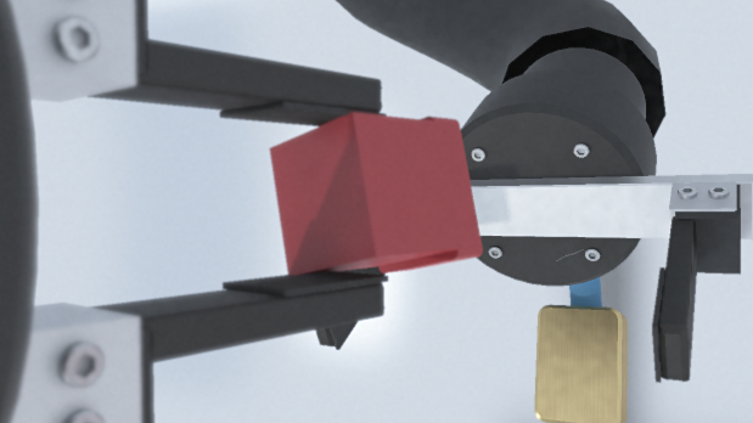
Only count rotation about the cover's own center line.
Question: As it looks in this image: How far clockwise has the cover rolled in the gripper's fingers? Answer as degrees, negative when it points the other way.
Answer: -12
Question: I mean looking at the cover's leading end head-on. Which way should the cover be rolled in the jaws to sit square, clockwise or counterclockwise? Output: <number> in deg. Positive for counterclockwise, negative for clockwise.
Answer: 12
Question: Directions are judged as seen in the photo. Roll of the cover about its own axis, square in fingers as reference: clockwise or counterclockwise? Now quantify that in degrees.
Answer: 12° counterclockwise
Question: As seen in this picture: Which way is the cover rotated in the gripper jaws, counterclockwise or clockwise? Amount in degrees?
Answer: 12° counterclockwise
